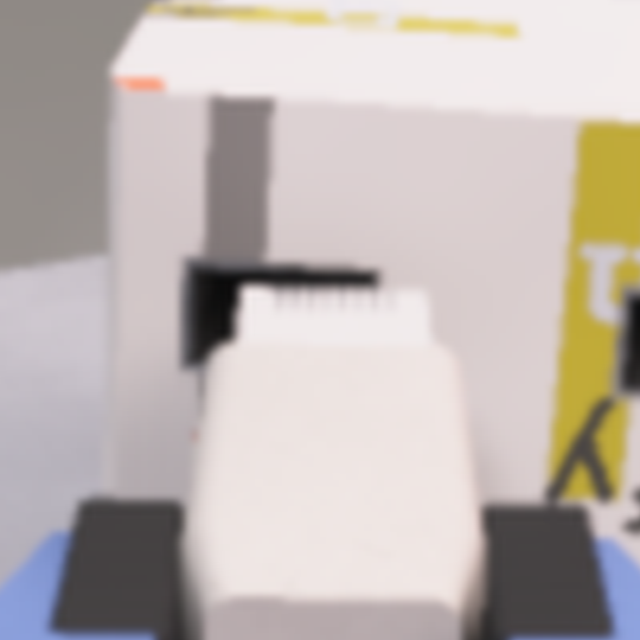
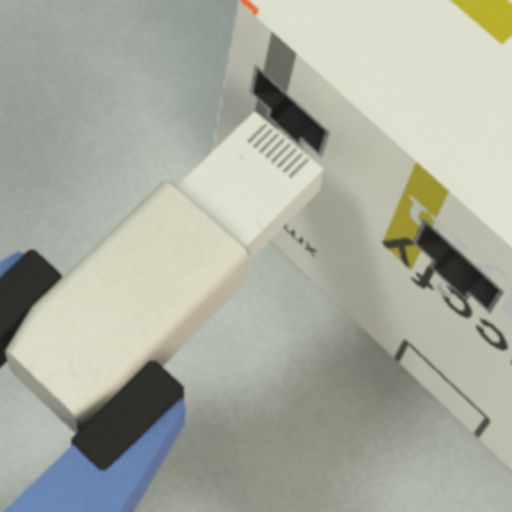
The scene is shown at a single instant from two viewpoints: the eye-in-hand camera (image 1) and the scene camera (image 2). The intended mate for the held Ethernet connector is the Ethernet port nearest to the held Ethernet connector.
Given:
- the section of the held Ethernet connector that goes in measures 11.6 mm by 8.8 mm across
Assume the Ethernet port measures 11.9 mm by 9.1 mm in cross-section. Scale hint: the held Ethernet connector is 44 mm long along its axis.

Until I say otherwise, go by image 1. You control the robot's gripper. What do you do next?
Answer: Swing the held Ethernet connector's rear end 2.4° left, pivoting on its tip. Turn it 2.5° clockwise, as seen from its rear end. Move the held Ethernet connector 4 mm left and 1 mm to the far side. Then push it straight in.
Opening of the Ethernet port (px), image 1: (278, 320)
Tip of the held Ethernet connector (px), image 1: (334, 336)
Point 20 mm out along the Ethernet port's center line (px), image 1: (256, 433)
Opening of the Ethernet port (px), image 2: (288, 111)
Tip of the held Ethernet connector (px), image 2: (288, 149)
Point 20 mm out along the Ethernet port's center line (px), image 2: (178, 209)
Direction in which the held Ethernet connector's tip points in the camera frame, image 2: [0.71, -0.65, 0.28]
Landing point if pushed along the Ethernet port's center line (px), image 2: (311, 129)
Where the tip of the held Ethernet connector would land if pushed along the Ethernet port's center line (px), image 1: (337, 315)
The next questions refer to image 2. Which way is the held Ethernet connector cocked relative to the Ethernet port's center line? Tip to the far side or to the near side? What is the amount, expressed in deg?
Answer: 1.1° to the near side
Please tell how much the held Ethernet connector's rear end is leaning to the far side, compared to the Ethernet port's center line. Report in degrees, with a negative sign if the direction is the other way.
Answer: +1.1
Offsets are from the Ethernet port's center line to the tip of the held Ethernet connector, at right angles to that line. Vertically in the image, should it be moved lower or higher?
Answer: Higher
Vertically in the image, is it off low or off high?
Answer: Low
